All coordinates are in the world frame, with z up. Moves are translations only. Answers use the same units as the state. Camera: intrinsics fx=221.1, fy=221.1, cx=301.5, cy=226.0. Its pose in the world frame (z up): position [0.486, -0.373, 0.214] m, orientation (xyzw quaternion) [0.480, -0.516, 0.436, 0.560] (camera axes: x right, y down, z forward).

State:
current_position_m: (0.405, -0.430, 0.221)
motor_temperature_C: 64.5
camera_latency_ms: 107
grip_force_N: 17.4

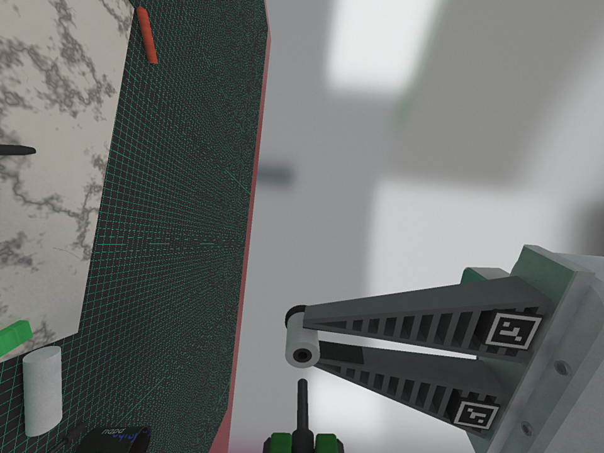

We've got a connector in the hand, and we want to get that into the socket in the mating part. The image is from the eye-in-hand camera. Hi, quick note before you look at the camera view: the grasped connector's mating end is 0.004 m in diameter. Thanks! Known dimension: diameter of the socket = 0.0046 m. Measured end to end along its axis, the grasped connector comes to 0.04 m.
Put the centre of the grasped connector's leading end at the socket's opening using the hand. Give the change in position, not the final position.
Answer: (0.002, -0.011, 0.000)
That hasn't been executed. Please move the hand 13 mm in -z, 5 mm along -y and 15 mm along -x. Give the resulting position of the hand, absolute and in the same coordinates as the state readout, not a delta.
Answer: (0.390, -0.435, 0.208)
